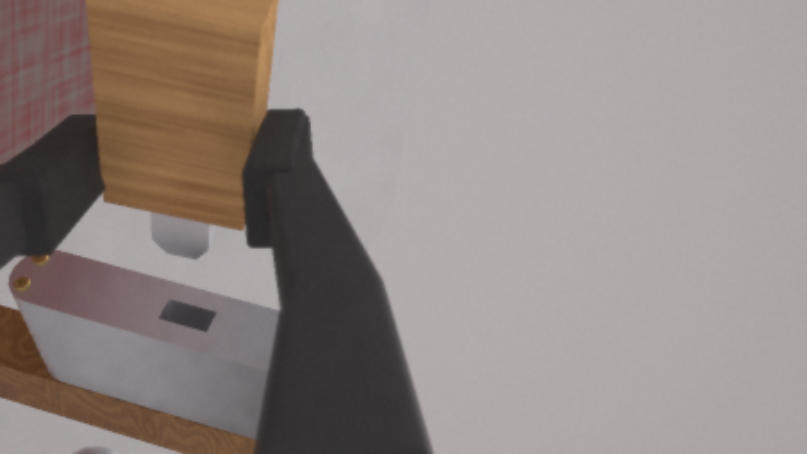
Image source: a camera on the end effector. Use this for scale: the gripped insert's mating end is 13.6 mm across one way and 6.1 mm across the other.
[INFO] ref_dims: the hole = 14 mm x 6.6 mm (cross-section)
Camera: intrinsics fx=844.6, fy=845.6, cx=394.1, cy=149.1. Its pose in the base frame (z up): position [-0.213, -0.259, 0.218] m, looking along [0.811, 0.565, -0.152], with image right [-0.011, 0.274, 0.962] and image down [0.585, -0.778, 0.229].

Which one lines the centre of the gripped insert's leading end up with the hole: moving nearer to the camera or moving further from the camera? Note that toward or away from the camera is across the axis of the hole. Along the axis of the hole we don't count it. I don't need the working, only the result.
further

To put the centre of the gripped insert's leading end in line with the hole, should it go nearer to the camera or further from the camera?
further

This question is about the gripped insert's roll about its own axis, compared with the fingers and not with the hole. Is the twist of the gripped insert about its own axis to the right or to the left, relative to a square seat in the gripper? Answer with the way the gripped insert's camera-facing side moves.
left

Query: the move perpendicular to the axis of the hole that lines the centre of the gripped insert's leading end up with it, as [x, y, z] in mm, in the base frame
[0.0, 0.1, -2.9]

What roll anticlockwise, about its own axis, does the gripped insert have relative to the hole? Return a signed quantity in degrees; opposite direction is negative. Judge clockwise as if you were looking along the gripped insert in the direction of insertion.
+9

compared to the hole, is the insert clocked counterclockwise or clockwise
counterclockwise

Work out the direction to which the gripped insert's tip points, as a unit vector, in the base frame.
[0.97, -0.20, -0.12]

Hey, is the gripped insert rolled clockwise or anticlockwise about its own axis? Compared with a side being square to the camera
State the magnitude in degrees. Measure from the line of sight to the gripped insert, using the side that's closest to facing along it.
clockwise, 16 degrees

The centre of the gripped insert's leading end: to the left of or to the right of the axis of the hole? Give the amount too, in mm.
right, 2.3 mm

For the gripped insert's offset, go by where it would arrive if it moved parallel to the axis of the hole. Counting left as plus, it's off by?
-2.3 mm

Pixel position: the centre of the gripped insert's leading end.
(183, 251)

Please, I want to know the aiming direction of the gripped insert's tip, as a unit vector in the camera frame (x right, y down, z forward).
[-0.18, 0.70, 0.69]

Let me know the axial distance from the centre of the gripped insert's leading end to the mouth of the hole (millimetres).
29.5 mm

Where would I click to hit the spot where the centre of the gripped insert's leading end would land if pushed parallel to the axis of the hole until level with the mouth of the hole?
(197, 318)

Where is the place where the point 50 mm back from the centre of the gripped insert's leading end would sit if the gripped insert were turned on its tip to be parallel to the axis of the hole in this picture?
(151, 100)

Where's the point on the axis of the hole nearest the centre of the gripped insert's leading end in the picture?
(172, 248)
